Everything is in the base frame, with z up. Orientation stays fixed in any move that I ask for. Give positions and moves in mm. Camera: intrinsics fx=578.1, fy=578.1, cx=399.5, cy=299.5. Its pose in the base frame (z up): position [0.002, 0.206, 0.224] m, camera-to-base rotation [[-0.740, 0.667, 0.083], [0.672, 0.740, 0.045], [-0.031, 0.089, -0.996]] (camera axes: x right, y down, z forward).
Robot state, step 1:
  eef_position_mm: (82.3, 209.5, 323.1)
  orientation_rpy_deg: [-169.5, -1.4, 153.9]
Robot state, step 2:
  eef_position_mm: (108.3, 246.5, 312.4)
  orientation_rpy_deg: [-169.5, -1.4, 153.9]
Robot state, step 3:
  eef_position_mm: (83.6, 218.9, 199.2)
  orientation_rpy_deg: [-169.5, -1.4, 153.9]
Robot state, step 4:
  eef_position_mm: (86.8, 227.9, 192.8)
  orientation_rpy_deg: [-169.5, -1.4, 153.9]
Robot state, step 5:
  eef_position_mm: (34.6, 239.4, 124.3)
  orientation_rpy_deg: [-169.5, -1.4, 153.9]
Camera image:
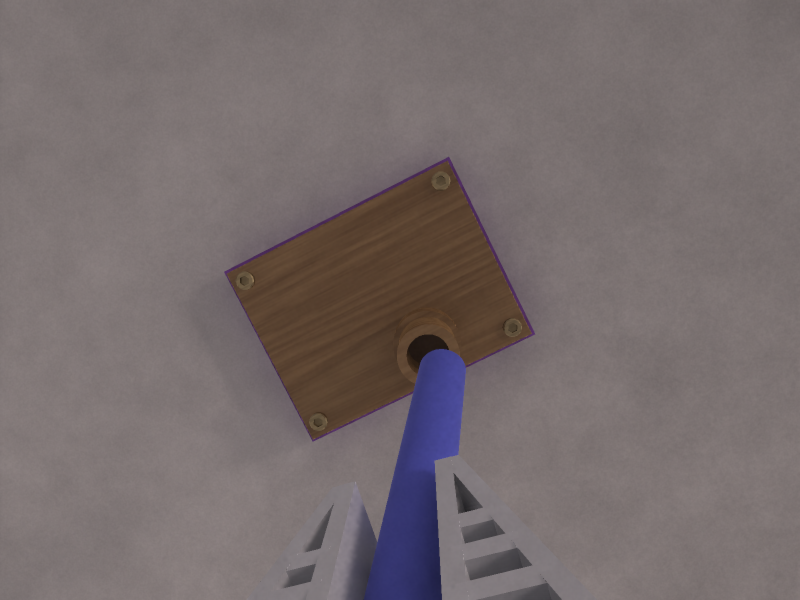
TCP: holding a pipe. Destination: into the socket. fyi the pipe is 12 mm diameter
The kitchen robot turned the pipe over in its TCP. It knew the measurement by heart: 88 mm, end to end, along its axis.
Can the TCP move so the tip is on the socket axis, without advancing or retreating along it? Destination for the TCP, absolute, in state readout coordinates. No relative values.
(38.3, 238.9, 124.3)

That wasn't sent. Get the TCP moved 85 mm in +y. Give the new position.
(34.6, 324.4, 124.3)
